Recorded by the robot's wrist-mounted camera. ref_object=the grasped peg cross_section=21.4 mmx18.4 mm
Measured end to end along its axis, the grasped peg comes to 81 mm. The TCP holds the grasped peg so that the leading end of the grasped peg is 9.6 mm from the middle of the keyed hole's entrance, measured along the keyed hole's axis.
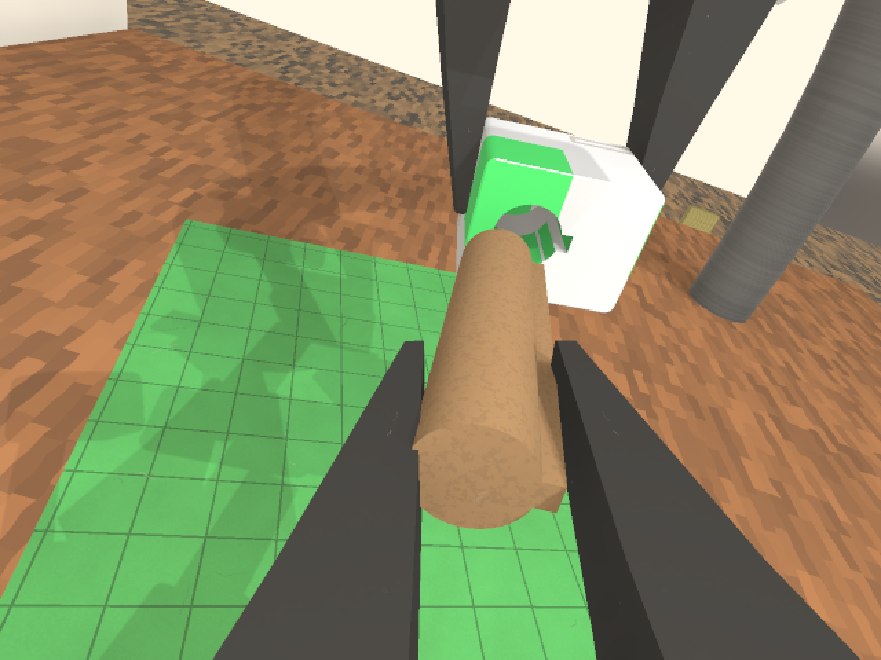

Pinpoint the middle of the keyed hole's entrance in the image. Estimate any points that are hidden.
[526, 236]
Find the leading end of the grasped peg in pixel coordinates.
[496, 262]
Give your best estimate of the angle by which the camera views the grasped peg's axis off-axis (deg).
21.0°
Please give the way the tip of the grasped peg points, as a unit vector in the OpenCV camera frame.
[0.13, -0.47, 0.87]
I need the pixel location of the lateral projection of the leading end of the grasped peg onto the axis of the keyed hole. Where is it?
[530, 254]
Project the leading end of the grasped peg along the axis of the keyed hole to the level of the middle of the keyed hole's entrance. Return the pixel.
[494, 245]
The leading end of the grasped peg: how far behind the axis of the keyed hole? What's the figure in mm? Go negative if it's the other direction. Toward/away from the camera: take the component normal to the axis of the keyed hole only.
1
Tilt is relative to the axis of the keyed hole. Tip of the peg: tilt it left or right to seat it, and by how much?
Left by 3.8°
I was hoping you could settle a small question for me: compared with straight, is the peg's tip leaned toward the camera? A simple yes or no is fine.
No
